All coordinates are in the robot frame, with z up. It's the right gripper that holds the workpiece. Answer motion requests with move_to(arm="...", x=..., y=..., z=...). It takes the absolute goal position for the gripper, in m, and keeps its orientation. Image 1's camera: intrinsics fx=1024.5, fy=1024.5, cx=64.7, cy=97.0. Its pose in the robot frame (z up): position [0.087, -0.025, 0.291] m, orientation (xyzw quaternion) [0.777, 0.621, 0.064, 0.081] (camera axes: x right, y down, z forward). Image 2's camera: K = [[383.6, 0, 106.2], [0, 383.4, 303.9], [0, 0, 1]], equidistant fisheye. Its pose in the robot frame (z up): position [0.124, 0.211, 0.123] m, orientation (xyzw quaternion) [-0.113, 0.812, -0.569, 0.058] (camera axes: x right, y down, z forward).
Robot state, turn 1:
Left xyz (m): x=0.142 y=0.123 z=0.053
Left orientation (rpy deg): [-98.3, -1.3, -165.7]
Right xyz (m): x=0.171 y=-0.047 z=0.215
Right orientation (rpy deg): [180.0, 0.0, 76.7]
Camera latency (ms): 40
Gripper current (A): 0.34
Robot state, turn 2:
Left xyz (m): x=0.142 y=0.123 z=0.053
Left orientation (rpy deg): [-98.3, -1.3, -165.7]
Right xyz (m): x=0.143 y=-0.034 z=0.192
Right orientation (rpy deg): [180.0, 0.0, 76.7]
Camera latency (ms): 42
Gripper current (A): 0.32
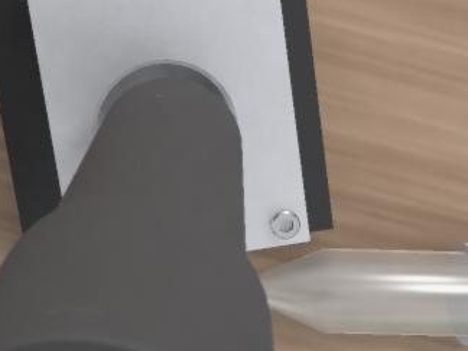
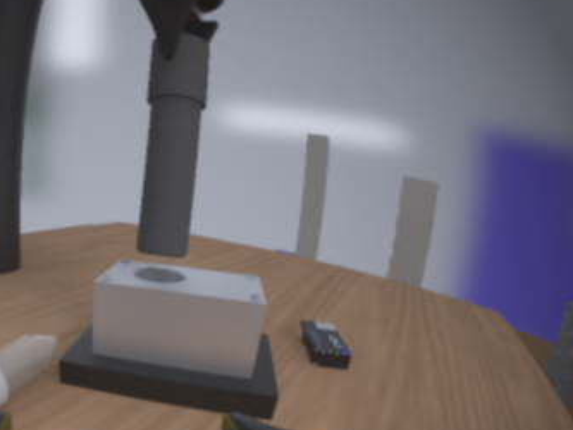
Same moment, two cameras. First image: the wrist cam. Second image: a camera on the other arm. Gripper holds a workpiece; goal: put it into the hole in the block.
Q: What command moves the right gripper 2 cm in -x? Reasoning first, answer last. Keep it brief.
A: Now at x=0.143 y=-0.034 z=0.192
Move by x=-0.020 y=0.000 z=0.000
x: 0.143 - 0.020 = 0.123
y: -0.034 + 0.000 = -0.034
z: 0.192 + 0.000 = 0.192
=> move_to(arm="right", x=0.123, y=-0.034, z=0.192)

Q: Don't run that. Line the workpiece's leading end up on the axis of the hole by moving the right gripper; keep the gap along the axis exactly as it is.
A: move_to(arm="right", x=0.143, y=-0.034, z=0.192)

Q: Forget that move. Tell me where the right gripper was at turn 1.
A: x=0.171 y=-0.047 z=0.215
